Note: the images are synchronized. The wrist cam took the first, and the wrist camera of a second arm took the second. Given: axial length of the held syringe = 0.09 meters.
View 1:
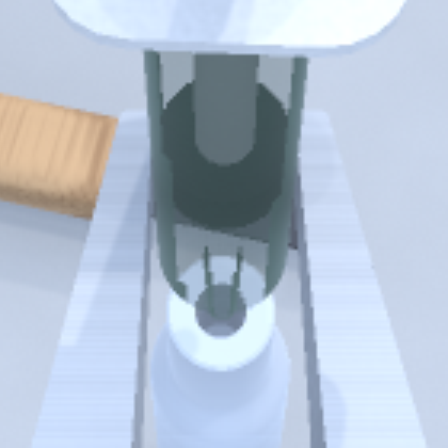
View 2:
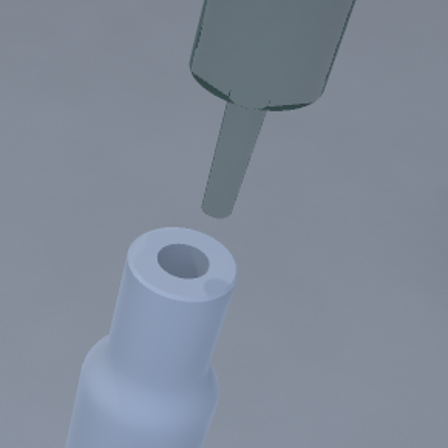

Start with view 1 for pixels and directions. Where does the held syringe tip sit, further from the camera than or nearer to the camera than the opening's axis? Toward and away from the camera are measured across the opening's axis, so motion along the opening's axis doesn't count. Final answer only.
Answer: nearer

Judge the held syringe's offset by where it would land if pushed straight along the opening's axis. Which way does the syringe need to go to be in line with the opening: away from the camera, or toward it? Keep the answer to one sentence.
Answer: It needs to go away from the camera.

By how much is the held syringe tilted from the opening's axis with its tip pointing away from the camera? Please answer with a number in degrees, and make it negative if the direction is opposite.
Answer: 0.0
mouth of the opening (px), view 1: [220, 310]
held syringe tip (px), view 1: [222, 304]
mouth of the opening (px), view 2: [183, 260]
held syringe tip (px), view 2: [216, 208]
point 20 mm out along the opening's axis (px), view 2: [222, 119]
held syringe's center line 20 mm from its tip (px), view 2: [262, 52]
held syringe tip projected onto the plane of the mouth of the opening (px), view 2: [200, 262]
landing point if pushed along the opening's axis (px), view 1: [221, 328]

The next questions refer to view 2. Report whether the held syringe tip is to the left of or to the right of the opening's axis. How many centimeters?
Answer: right, 0.2 cm

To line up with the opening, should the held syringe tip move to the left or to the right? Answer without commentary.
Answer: left
